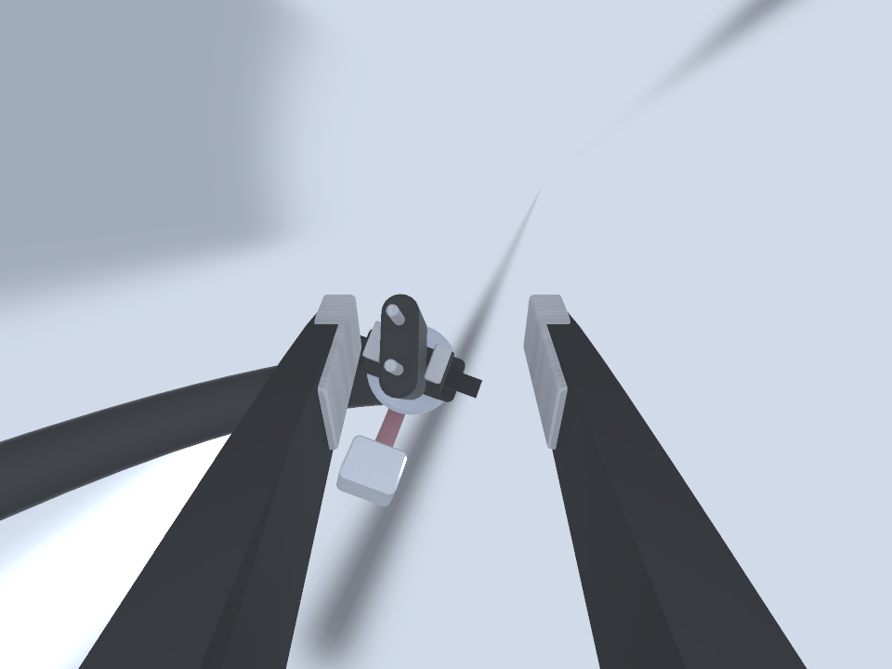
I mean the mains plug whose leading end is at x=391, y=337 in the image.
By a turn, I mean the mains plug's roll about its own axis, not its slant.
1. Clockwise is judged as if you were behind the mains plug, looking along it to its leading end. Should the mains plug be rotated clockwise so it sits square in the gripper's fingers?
no
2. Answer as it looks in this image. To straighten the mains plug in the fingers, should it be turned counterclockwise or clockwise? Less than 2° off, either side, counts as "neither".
clockwise
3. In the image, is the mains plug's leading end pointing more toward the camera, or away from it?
toward
